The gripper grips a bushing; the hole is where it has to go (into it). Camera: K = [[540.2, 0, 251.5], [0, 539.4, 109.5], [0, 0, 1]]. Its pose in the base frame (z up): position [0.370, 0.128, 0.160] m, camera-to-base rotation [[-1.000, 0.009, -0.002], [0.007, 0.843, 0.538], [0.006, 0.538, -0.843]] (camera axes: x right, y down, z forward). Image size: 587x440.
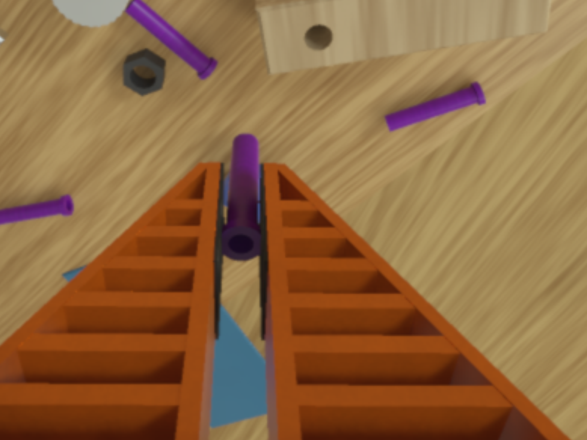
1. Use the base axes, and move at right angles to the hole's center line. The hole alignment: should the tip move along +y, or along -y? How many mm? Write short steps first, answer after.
Move right ≈ 20.2 mm, along [-0.99, -0.12, 0.00]
Move to the far side ≈ -11.7 mm, along [-0.12, 0.99, 0.00]
y: 20.2 × -0.12 + -11.7 × 0.99 = -14.0 mm
Final answer: 14.0 mm -y
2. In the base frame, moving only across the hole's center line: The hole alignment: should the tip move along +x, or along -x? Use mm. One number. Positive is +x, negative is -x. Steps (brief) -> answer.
Move right ≈ 20.2 mm, along [-0.99, -0.12, 0.00]
Move to the far side ≈ -11.7 mm, along [-0.12, 0.99, 0.00]
x: 20.2 × -0.99 + -11.7 × -0.12 = -18.6 mm
Final answer: -18.6
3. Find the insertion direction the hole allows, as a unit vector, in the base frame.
[0.00, 0.00, -1.00]
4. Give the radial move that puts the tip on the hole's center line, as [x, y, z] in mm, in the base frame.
[-18.7, -14.1, 0.0]
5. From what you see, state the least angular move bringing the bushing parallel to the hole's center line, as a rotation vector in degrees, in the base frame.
[-4, -1, 0]
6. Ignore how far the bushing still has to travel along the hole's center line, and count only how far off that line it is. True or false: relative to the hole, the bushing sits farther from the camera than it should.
True
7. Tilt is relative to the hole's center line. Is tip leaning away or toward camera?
away
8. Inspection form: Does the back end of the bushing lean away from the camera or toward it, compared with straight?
The back end leans 4° toward the camera.
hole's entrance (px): (318, 37)
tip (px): (245, 144)
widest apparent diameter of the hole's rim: 29 px
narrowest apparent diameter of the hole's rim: 26 px
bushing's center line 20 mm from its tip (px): (243, 199)
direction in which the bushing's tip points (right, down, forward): [0.01, -0.48, 0.88]
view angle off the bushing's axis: 32°
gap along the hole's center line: 26.3 mm
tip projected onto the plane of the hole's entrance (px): (245, 86)
